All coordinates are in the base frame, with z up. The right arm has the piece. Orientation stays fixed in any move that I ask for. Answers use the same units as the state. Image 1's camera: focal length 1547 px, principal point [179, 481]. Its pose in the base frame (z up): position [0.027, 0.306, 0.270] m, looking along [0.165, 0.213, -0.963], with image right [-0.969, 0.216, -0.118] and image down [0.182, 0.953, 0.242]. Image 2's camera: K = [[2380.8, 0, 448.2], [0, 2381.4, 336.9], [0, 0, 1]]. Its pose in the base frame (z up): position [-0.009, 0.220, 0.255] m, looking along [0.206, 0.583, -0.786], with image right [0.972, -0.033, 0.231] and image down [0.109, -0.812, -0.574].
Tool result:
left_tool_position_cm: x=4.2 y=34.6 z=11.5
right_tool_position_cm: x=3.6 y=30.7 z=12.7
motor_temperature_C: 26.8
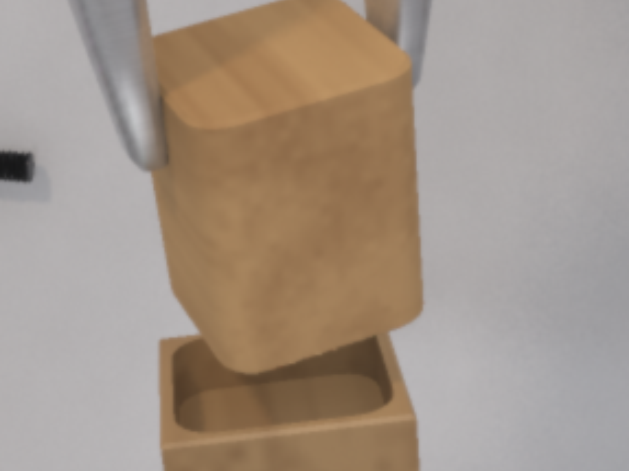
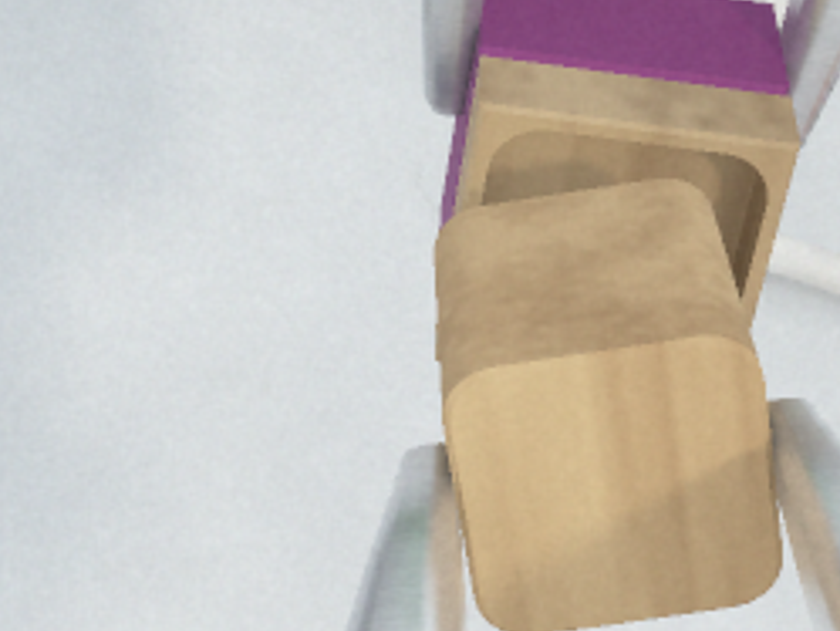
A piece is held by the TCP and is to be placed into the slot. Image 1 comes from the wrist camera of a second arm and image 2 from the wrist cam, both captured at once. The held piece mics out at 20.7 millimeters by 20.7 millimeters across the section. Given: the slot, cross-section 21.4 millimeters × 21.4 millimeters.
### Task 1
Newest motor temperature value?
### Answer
26.8 C
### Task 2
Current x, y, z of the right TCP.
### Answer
x=3.6 y=30.7 z=12.7
